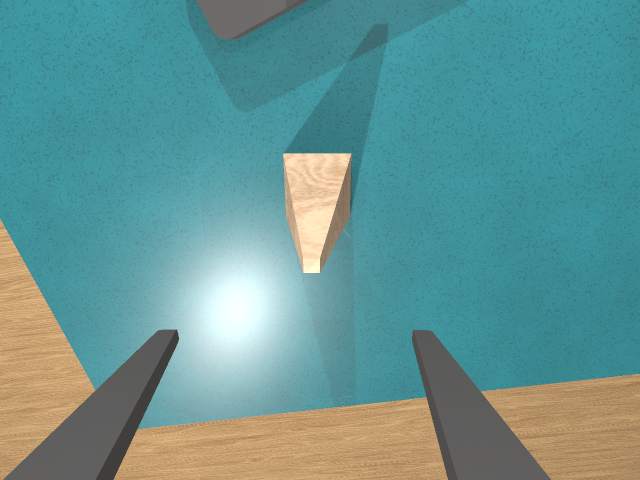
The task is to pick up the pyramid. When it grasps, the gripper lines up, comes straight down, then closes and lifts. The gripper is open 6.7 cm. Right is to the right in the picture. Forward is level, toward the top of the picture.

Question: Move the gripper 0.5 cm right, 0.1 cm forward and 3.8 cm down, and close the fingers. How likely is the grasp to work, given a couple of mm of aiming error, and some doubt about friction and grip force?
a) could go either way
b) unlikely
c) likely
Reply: a
